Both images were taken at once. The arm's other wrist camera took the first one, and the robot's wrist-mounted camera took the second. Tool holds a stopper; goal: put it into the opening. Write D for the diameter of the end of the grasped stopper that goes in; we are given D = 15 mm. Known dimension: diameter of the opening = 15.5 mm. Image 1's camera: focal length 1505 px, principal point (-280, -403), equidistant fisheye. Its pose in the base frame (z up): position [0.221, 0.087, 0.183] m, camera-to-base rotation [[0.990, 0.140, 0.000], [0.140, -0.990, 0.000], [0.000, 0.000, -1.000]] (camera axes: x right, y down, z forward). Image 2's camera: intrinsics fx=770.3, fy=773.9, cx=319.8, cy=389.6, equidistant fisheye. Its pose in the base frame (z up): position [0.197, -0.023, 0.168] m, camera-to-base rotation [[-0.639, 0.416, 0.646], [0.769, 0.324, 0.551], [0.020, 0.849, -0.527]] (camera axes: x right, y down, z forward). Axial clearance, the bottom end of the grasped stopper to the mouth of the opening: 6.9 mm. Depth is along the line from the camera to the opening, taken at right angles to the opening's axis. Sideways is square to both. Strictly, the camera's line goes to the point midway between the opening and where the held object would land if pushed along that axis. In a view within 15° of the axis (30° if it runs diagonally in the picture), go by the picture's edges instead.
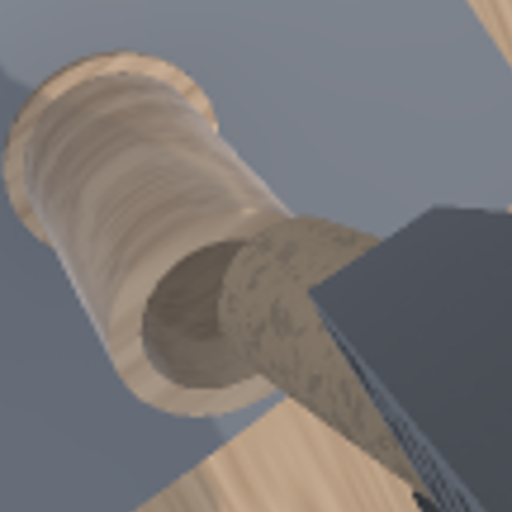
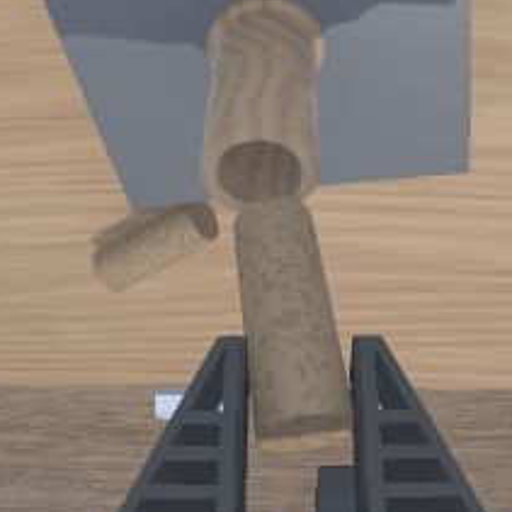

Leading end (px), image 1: (294, 295)
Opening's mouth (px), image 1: (223, 316)
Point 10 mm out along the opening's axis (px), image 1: (259, 367)
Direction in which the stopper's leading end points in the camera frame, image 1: [-0.06, 0.20, 0.98]
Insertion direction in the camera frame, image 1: [0.00, 0.00, 1.00]
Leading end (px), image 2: (272, 223)
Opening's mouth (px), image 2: (259, 173)
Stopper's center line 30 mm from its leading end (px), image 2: (297, 376)
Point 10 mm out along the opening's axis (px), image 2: (257, 213)
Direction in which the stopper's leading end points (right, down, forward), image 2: [-0.16, -0.91, 0.38]
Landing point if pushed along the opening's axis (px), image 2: (273, 196)
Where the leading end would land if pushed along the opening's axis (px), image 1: (267, 263)
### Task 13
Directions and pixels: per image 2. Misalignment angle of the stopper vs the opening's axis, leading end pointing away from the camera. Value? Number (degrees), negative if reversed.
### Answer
-9
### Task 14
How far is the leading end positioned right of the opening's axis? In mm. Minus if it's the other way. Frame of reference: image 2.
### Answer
+2.7
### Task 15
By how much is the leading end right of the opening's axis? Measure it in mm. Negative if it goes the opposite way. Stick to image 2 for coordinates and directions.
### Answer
+2.7
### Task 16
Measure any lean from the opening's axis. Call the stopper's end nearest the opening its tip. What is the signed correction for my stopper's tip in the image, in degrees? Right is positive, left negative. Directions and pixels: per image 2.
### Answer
9°
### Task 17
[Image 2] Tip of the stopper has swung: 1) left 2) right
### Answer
1
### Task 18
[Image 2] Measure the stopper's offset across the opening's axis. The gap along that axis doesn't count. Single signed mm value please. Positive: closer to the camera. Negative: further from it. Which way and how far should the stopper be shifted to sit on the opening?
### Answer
5.5
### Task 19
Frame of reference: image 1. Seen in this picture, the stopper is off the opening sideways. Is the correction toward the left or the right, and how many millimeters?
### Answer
Toward the left, 5.9 mm
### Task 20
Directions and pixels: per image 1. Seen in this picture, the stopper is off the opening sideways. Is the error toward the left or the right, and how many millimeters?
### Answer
Toward the right, 5.9 mm
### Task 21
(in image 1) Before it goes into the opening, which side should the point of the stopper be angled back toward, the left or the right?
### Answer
It should be angled back toward the right.
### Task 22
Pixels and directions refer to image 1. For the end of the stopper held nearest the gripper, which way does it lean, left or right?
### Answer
right
